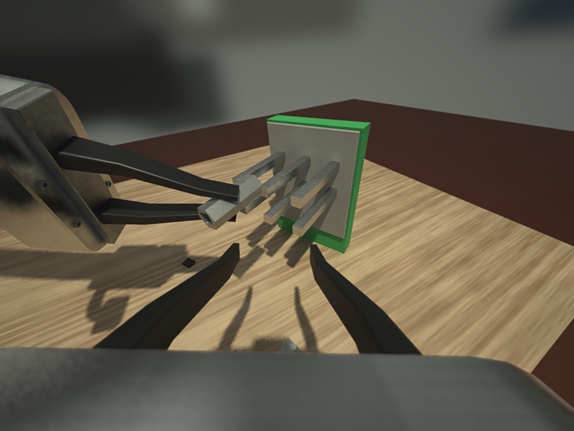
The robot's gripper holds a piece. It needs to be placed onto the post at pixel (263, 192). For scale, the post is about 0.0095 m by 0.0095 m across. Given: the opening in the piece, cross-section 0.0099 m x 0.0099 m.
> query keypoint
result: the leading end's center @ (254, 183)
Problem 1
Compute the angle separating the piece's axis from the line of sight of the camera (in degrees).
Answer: 56°

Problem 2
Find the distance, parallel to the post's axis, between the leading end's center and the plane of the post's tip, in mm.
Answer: 7 mm

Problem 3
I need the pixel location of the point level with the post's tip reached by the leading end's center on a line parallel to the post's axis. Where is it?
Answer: (259, 179)

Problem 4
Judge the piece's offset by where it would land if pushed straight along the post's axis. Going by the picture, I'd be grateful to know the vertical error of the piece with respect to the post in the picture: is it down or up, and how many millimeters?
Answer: Up, 10 mm

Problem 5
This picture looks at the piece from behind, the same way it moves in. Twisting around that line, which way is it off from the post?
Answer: Counterclockwise.

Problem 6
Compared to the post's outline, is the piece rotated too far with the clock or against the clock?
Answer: against

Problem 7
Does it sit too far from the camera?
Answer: No.

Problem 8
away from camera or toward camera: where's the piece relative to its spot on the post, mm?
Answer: toward camera, 6 mm
